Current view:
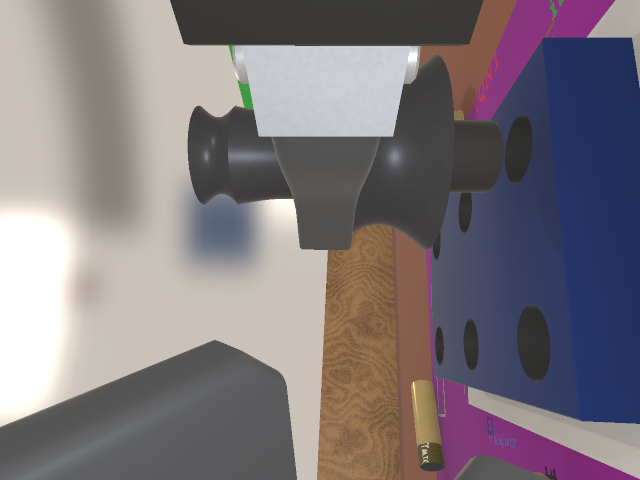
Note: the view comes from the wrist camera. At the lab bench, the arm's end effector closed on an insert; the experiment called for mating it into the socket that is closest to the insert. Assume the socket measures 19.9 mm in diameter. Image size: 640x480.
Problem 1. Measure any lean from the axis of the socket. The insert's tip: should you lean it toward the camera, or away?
toward

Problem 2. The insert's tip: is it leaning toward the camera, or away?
away

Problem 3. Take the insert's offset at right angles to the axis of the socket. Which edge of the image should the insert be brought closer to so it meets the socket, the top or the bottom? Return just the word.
top

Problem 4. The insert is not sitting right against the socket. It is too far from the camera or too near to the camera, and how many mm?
Too near to the camera, by 8.3 mm.
